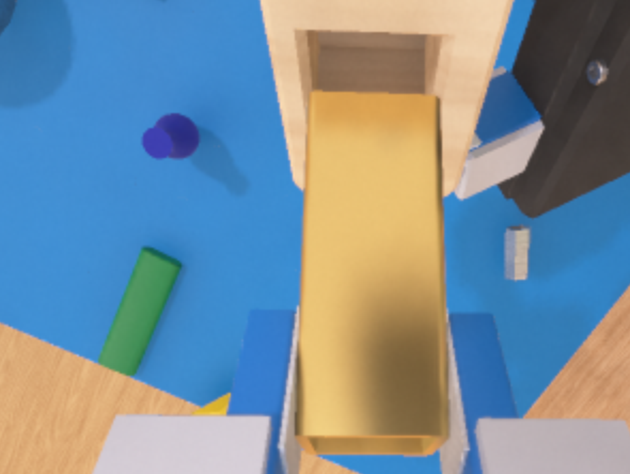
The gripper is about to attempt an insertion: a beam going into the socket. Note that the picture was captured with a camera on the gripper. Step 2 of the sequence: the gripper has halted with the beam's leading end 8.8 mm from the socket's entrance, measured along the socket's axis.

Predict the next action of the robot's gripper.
It's lined up and straight, so guide it straight in.
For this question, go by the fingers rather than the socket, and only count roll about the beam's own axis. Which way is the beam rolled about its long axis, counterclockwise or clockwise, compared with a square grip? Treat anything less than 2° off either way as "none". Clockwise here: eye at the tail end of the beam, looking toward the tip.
none
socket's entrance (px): x=372, y=94
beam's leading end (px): x=372, y=139
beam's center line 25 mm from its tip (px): x=371, y=279
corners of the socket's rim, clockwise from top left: x=305, y=39, x=443, y=44, x=426, y=137, x=316, y=134
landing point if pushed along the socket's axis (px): x=372, y=94
